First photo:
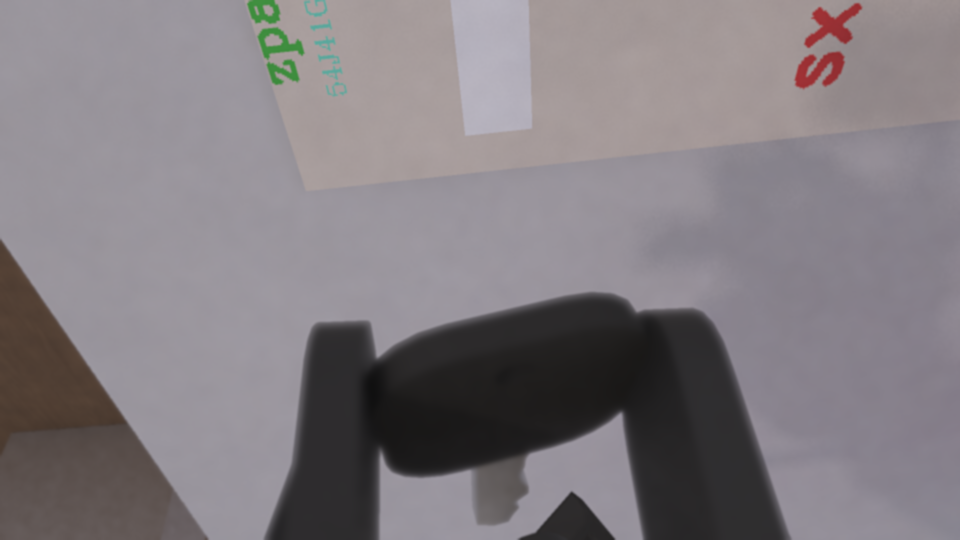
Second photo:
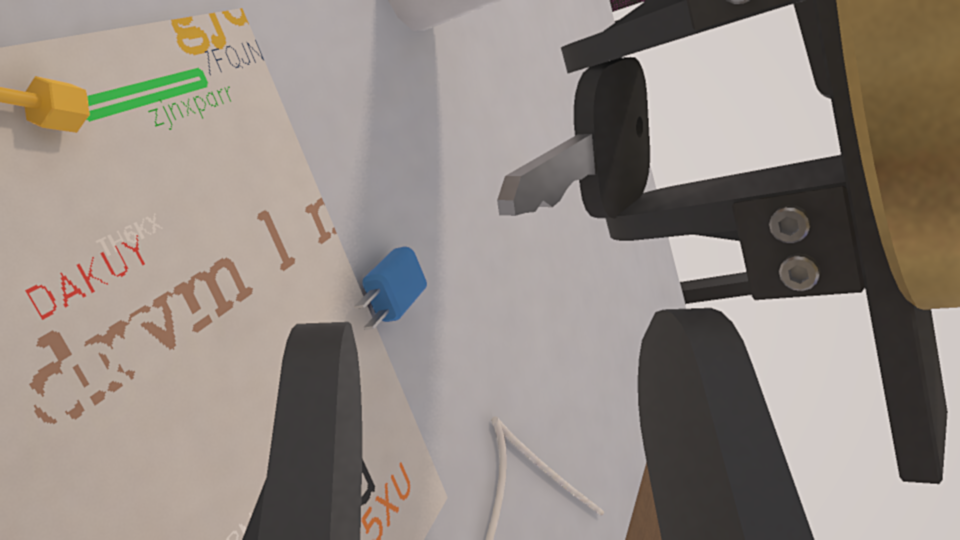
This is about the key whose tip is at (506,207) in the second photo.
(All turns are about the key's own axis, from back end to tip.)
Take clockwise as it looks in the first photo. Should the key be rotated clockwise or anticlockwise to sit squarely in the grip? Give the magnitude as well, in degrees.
clockwise, 11°

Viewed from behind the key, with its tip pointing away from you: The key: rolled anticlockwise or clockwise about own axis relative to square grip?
anticlockwise
